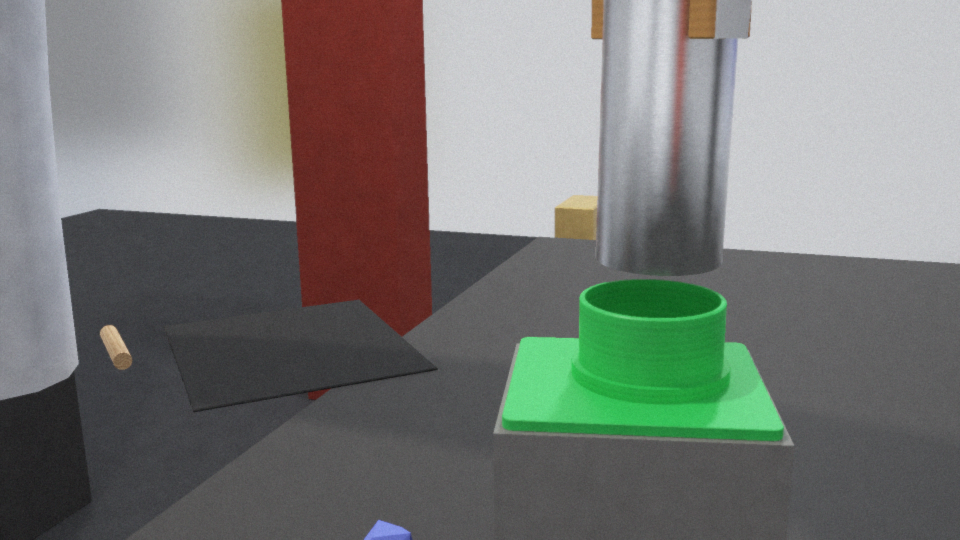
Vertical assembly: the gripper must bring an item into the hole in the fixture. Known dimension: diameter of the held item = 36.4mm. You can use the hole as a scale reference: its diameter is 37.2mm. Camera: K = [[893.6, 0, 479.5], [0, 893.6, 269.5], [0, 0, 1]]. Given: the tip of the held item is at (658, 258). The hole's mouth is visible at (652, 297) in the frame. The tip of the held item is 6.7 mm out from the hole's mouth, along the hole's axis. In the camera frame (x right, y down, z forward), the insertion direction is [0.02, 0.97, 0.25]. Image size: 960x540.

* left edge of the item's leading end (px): (595, 255)
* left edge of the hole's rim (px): (584, 294)
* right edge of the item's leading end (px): (721, 261)
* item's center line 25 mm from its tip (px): (662, 173)
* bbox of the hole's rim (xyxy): [585, 279, 721, 318]
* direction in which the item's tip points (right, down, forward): [0.01, 0.96, 0.28]
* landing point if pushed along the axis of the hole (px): (657, 280)
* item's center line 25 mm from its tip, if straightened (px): (661, 173)
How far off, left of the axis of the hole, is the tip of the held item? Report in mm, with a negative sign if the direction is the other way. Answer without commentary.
-1.2
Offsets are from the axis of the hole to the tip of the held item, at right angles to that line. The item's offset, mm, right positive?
1.2 mm
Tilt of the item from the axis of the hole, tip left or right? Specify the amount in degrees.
0.8° left
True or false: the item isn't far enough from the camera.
False
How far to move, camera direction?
17.9 mm toward the camera.
